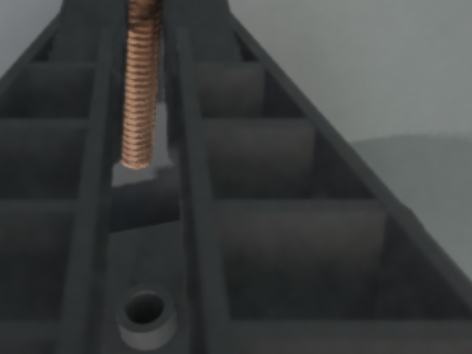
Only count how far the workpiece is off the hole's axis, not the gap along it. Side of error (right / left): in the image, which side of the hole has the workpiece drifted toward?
Right
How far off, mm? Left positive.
-3.9 mm
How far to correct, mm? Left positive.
3.9 mm
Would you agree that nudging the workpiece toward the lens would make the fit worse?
No
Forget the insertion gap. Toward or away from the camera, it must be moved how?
Toward the camera
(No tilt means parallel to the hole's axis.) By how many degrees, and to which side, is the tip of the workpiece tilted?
12° to the left
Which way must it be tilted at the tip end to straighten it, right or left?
right
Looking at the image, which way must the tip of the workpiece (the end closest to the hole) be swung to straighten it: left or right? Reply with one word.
right
